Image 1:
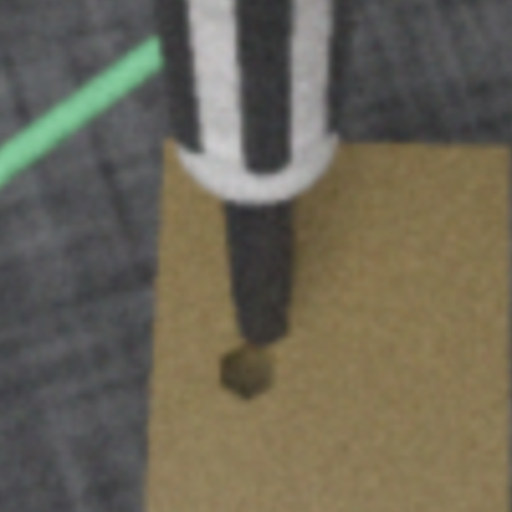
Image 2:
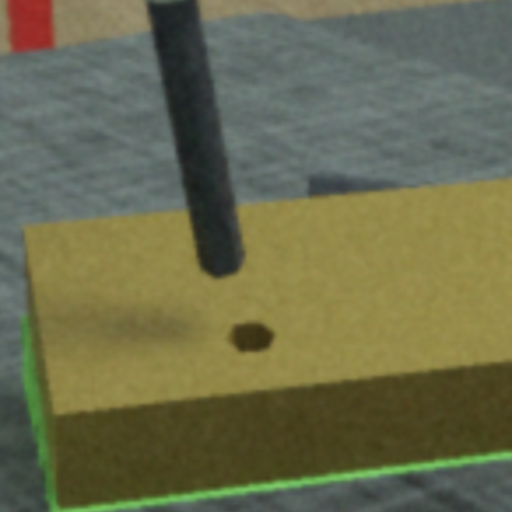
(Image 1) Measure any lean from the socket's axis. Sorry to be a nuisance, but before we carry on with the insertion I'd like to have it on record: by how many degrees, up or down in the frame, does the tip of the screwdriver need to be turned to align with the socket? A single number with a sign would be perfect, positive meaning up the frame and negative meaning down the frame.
+9°
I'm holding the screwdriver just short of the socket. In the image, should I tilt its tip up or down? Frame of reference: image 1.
Up
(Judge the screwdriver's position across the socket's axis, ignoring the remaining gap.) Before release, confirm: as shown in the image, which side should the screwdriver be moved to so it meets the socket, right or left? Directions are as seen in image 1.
Left
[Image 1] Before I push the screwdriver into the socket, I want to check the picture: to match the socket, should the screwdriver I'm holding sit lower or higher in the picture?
lower
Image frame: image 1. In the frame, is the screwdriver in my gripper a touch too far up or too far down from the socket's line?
up
